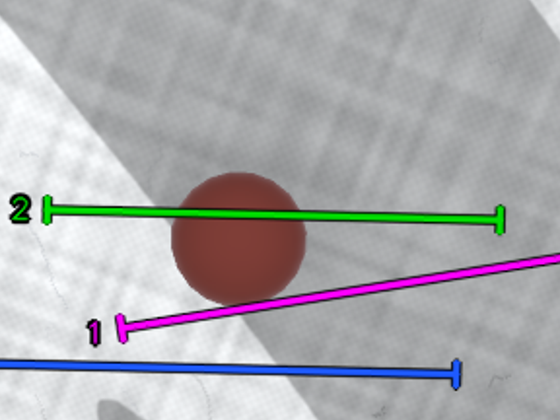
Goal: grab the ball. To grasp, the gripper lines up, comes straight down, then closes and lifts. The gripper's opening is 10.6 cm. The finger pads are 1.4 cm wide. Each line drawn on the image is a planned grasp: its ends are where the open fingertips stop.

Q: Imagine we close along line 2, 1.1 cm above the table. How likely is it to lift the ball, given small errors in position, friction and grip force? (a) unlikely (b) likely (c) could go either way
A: b
